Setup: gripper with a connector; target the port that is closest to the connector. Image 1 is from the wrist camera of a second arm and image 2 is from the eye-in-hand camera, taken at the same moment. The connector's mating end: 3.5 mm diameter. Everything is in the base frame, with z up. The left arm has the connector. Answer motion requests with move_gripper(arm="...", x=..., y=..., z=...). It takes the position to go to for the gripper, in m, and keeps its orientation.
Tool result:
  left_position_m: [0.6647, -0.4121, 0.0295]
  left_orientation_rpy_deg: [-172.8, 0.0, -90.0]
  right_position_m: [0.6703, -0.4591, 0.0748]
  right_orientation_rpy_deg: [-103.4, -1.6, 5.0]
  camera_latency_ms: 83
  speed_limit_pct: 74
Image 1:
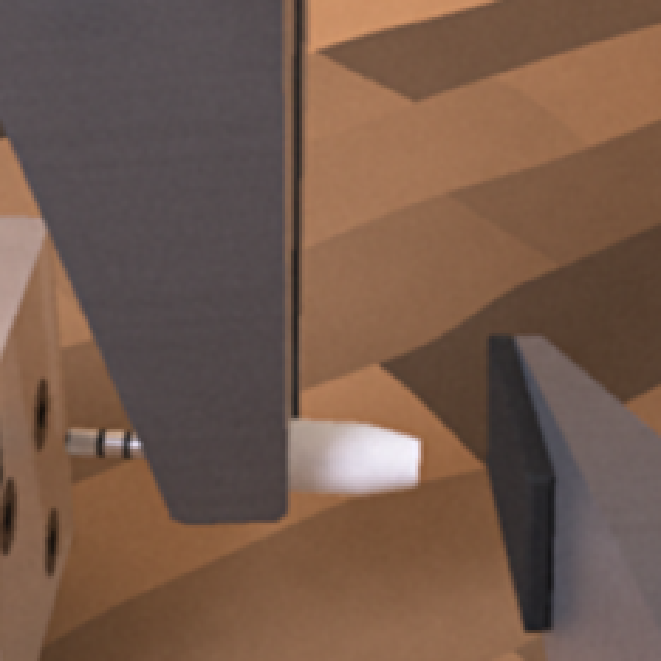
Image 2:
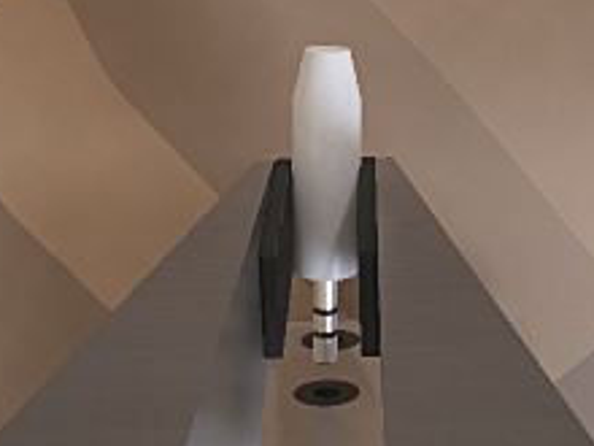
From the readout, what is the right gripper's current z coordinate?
0.0748 m
